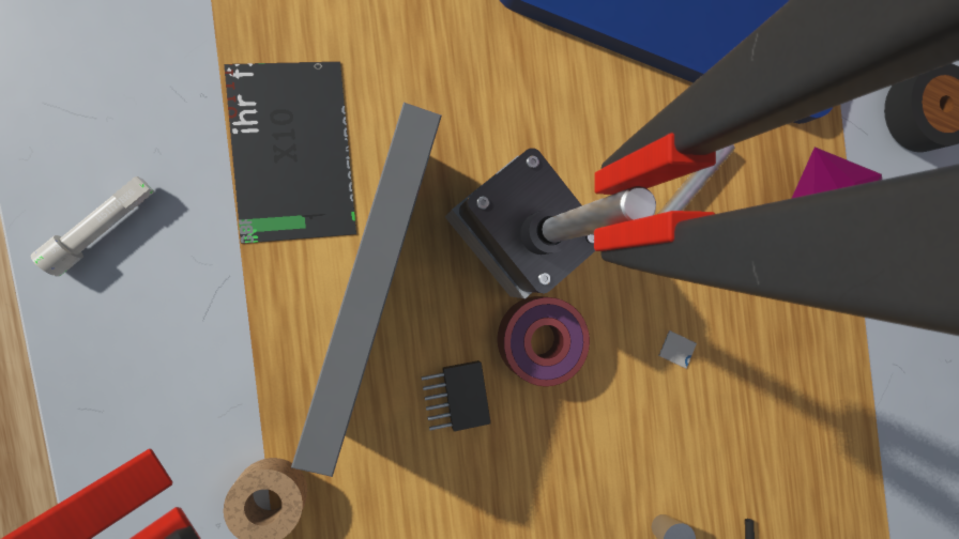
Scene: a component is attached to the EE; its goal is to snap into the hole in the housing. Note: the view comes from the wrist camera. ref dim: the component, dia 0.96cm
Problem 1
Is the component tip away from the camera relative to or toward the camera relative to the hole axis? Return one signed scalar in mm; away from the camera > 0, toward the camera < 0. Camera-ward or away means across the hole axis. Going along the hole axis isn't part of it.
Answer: 0.0
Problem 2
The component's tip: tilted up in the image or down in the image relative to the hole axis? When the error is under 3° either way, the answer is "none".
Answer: none
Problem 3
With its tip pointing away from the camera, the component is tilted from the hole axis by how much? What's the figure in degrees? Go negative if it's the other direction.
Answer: 0
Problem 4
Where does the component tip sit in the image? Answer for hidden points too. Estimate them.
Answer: (553, 229)
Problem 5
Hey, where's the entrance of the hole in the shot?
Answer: (551, 230)
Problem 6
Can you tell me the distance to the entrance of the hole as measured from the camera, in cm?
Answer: 20.9 cm
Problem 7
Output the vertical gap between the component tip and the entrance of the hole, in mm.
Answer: 3.5 mm
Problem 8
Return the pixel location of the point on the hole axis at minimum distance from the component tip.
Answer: (553, 229)
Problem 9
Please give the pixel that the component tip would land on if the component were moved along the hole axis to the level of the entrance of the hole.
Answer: (551, 230)
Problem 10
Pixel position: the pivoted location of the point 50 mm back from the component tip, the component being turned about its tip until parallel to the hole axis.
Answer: (607, 214)
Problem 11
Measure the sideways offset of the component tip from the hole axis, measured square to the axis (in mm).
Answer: 0.0 mm
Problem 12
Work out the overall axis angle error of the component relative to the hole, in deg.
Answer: 0°
